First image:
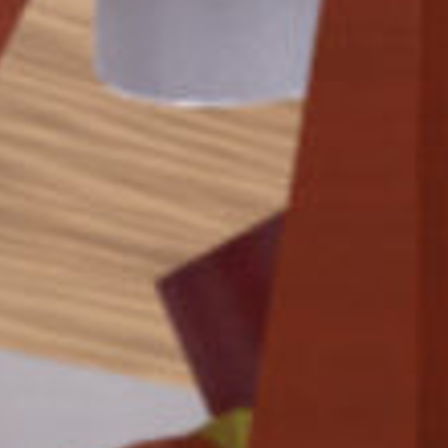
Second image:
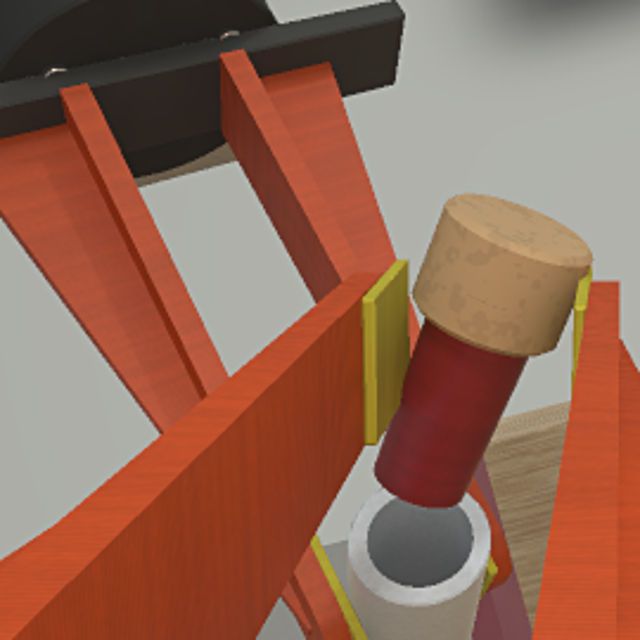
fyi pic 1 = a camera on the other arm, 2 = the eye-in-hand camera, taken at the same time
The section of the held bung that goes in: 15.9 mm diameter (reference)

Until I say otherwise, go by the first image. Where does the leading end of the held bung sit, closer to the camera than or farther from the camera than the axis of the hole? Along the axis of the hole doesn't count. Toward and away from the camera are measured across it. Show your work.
The first image: tip at (229, 239), hole at (227, 65)
The second image: tip at (419, 480), hole at (420, 538)
Let g be the gap along the axis, d the offset away from the first image's camera, and s the offset to the right in the first image
s ≈ -0.1 mm
In the first image it looks 14.3 mm out along the axis: 0.96 g - 0.28 d = 14.3
In the second image it looks 8.4 mm out along the axis: 0.46 g - 0.79 d + 0.4 s = 8.4
Solving: g = 14.2 mm, d = -2.4 mm
=> Closer
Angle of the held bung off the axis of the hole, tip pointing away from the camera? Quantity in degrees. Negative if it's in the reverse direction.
21
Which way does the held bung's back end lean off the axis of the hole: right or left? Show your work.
Tip at (229, 239)
10 mm back along its center line: (283, 350)
If it were straight, that would be at (231, 354)
The difference has a component of 50.9 px right
At about 11.96 px/mm, that's 50.9 / 11.96 = 4.3 mm
Its back end leans asin(4.3 / 10) = 25° that way, so its tip points left
=> Right
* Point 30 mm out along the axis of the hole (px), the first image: (234, 407)
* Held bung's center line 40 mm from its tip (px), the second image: (514, 244)
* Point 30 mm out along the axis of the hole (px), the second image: (432, 435)
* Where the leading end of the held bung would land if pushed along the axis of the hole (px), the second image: (414, 525)
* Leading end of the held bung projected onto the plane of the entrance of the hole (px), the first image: (226, 74)
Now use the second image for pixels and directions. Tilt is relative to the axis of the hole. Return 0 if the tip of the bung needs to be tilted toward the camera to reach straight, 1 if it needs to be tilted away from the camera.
1
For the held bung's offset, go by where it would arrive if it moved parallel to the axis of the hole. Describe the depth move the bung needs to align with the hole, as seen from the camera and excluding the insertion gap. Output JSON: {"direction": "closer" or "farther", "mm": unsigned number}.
{"direction": "closer", "mm": 2.1}
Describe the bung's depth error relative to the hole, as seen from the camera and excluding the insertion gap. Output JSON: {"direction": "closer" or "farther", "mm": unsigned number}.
{"direction": "farther", "mm": 2.1}
